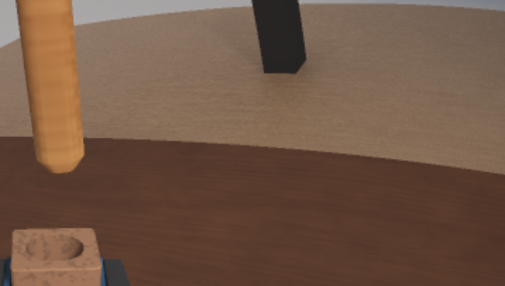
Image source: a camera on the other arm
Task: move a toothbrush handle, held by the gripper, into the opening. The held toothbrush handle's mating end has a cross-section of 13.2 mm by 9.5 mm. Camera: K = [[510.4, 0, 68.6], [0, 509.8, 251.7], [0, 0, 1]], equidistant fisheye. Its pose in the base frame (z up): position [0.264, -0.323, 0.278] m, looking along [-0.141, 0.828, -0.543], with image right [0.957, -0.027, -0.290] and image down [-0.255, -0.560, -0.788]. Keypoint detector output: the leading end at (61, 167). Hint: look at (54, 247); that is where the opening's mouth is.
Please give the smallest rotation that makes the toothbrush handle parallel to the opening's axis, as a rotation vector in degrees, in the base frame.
[-4, 6, 1]
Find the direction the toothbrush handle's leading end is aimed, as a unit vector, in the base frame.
[-0.21, 0.08, -0.98]
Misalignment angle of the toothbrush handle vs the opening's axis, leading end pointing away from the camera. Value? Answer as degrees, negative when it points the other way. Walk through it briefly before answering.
If it were straight, the toothbrush handle would be seen about 65° from end-on
It's seen about 61° from end-on
Its back end leans 65 - 61 = 4° nearer to the camera, so its leading end points further from the camera
Final answer: 4
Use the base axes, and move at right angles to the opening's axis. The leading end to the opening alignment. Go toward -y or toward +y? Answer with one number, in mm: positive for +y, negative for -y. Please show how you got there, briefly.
Move to the right ≈ -1.7 mm, along [0.95, -0.01, -0.31]
Move further from the camera ≈ 0.2 mm, along [0.01, 1.00, 0.00]
y: -1.7 × -0.01 + 0.2 × 1.0 = 0.2 mm
Final answer: 0.2
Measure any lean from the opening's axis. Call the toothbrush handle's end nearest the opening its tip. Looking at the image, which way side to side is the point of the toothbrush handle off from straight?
Right
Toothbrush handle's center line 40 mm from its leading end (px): (46, 26)
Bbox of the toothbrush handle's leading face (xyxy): [47, 162, 75, 173]
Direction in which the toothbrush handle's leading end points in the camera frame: [0.08, 0.78, 0.63]
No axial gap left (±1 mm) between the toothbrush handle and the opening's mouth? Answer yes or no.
No
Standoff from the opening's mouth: 26.6 mm
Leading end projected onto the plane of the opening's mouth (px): (60, 247)
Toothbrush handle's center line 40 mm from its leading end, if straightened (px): (63, 23)
